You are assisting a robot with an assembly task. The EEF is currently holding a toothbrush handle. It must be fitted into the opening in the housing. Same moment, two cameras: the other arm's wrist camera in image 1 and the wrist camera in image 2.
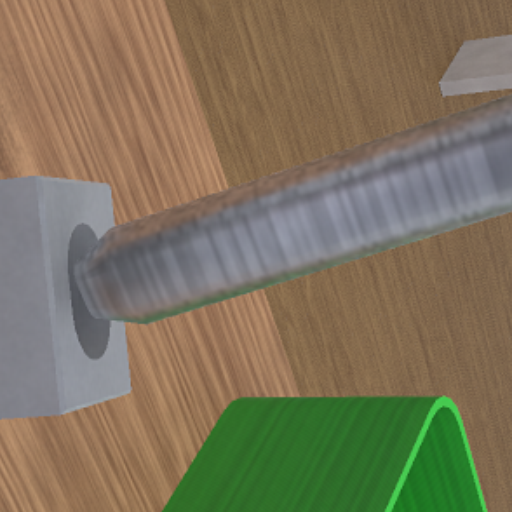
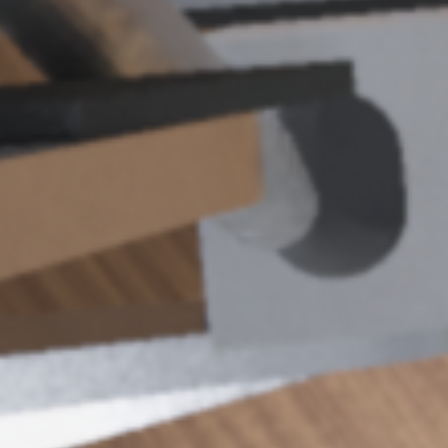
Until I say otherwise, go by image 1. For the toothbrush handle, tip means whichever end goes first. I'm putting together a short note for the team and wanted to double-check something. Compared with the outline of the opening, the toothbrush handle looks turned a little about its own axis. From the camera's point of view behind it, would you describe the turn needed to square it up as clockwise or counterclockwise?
Clockwise

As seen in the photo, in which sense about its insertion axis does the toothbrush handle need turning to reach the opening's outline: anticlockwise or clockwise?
clockwise

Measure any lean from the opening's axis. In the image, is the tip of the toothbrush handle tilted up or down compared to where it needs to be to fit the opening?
down

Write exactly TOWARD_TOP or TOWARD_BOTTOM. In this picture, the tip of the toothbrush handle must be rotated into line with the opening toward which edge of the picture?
TOWARD_TOP

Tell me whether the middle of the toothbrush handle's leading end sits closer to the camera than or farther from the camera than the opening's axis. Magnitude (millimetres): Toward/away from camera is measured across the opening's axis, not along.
3.8 mm closer

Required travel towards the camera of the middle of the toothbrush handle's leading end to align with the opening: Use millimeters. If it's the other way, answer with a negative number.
-3.8

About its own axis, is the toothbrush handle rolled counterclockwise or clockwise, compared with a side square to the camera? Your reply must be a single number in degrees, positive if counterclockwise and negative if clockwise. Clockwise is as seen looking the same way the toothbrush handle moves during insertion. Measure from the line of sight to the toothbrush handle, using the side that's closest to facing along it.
15

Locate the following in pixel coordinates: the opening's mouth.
(89, 291)

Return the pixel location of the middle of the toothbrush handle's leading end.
(87, 289)

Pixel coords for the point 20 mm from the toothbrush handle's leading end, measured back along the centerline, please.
(309, 218)

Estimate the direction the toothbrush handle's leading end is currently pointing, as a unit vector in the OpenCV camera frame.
[-0.92, 0.27, 0.28]

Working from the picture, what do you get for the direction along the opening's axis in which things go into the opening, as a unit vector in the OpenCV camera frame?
[-0.96, 0.08, 0.28]

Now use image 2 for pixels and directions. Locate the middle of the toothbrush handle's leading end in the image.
(266, 188)

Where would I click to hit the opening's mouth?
(332, 184)

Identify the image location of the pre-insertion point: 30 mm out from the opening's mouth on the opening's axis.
(274, 229)

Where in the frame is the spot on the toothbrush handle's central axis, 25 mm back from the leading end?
(208, 135)

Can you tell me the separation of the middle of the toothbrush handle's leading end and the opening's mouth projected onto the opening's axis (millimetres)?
1.3

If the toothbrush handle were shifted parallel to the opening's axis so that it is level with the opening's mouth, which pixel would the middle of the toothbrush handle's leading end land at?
(269, 187)

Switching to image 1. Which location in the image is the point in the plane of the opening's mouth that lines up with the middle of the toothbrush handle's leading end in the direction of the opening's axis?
(72, 291)

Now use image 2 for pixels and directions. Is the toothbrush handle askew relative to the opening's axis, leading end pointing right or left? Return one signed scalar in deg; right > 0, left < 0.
0
